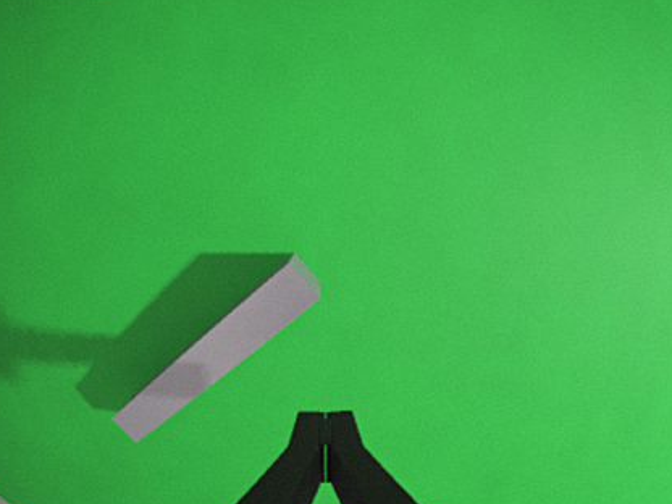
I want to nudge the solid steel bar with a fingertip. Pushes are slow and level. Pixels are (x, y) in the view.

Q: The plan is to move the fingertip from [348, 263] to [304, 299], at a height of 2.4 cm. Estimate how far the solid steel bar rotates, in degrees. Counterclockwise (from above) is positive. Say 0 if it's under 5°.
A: 0
